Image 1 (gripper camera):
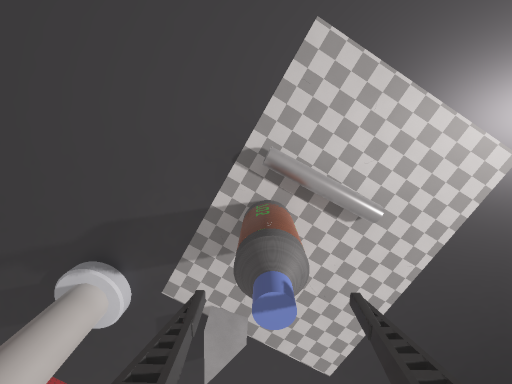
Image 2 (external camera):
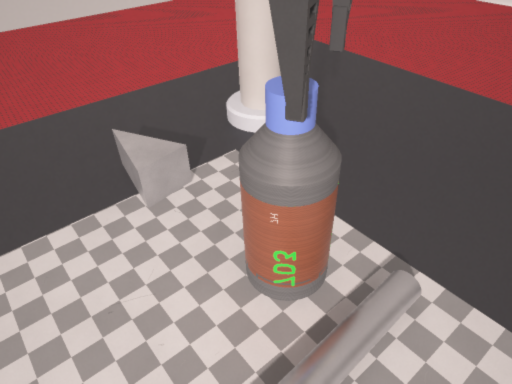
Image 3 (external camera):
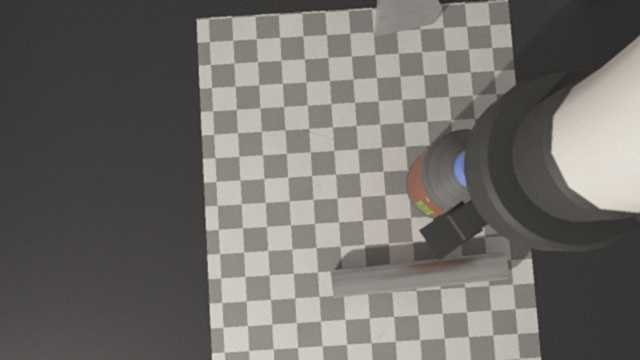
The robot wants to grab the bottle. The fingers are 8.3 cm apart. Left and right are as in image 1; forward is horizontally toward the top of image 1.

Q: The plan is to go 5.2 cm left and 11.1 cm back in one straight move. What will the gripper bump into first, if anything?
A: Nothing
